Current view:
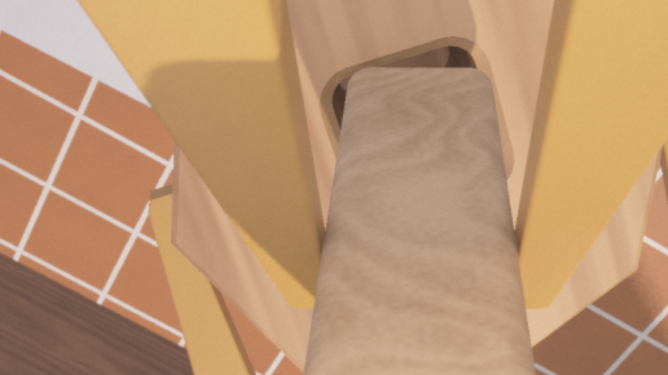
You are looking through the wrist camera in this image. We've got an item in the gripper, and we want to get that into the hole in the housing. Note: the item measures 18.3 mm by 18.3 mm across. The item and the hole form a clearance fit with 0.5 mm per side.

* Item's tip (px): x=420, y=136
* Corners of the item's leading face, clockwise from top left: x=346, y=67, x=494, y=67, x=489, y=202, x=350, y=201
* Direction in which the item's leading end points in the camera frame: [0.00, -0.48, 0.88]
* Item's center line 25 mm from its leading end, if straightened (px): x=446, y=212
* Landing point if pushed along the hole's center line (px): x=416, y=126

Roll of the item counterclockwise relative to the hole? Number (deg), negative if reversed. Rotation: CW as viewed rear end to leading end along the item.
-16

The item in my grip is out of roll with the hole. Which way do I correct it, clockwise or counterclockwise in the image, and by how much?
Counterclockwise, by 16°.

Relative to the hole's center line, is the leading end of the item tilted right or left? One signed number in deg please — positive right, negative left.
+7

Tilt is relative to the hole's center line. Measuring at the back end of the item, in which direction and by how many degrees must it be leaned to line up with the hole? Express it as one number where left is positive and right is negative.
-7°

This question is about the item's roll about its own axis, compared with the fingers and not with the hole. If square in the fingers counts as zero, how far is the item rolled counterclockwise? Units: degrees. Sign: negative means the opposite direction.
0

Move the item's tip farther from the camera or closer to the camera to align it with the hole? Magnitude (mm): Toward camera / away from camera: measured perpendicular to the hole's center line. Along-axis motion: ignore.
1.0 mm farther
